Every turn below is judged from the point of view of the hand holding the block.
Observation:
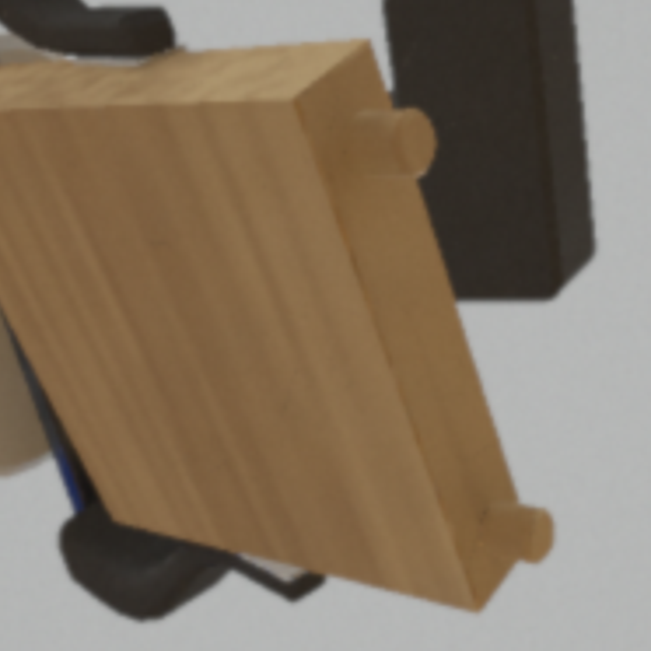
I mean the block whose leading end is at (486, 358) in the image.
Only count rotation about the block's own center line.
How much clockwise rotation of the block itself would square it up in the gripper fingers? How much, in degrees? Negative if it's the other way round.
-9
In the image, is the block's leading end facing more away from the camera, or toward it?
Toward
